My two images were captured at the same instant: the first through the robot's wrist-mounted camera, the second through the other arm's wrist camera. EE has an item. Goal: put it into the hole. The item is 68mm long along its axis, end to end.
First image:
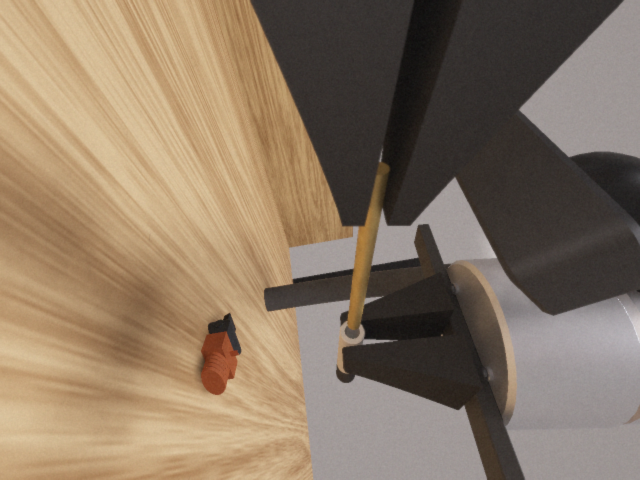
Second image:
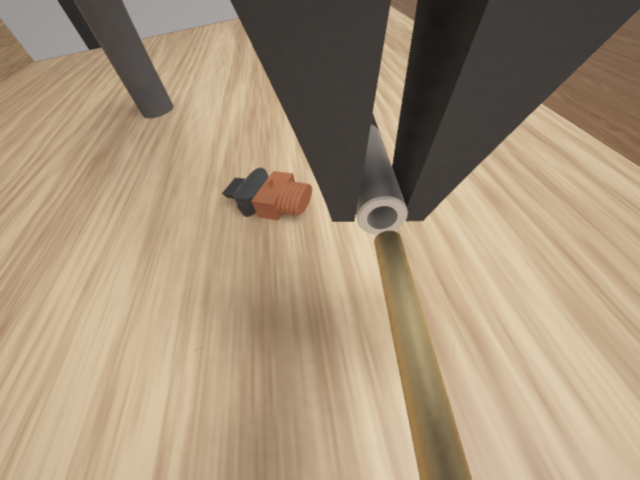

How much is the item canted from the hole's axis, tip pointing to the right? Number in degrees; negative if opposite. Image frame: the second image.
0
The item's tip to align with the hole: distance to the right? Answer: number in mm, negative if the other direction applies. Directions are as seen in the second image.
0.0
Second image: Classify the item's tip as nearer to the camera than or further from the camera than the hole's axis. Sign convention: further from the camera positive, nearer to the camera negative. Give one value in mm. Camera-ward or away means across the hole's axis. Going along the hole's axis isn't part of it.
-0.1
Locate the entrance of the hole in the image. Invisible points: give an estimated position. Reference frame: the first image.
(352, 331)
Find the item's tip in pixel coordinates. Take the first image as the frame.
(353, 323)
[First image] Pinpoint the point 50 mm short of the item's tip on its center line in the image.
(368, 230)
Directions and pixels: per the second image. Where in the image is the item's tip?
(387, 240)
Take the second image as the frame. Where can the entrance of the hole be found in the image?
(382, 218)
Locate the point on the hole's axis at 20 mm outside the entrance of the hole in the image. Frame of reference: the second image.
(403, 306)
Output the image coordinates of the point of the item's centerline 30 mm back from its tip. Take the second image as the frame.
(435, 439)
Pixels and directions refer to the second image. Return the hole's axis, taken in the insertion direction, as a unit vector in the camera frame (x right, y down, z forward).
[0.01, -0.69, 0.72]
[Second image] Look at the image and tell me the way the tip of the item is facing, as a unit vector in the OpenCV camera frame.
[0.01, -0.69, 0.72]
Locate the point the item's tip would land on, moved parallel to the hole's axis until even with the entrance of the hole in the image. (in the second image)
(382, 217)
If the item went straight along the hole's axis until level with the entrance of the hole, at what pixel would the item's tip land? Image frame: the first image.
(352, 331)
